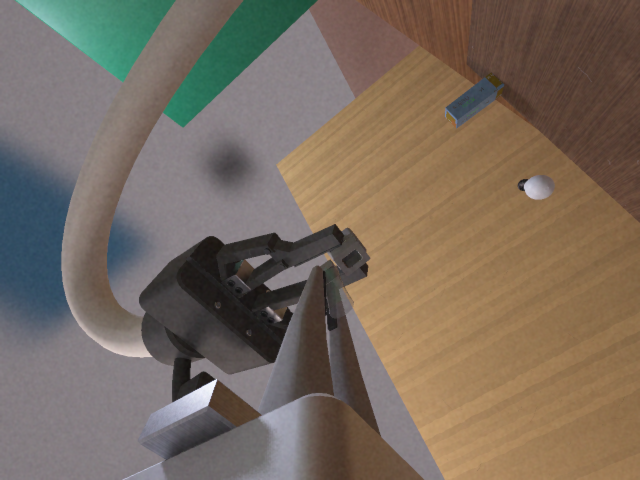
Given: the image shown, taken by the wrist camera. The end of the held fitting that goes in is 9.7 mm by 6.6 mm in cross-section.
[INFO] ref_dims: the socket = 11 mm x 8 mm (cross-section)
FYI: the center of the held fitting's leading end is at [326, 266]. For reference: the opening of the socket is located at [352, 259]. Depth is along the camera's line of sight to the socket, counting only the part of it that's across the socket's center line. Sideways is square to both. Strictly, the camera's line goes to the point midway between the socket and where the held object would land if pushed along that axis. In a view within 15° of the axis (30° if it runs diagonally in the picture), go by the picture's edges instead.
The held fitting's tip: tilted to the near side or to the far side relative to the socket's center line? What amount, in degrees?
Far side, 5 degrees
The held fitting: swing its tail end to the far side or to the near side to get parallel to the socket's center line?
Far side
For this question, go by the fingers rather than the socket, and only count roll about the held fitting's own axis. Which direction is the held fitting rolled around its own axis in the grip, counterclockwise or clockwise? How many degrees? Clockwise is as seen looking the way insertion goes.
0 degrees
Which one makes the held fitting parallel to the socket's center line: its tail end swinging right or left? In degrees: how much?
Right, 1 degree
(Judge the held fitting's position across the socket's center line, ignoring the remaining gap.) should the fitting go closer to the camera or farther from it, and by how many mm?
farther from the camera, 10.1 mm
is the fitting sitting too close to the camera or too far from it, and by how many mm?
too close to the camera, 10.1 mm
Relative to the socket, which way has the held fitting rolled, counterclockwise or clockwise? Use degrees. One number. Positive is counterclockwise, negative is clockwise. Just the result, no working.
-2
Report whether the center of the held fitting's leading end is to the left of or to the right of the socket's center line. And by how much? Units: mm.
Left, 15.7 mm
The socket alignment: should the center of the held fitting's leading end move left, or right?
Right
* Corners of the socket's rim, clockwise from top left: [341, 260], [355, 249], [362, 258], [348, 268]
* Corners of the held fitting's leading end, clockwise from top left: [319, 266], [328, 260], [332, 265], [323, 272]
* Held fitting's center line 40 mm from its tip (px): [338, 298]
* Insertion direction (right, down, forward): [-0.17, -0.34, 0.92]
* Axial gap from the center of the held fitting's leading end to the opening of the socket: 10.9 mm
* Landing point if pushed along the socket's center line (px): [322, 258]
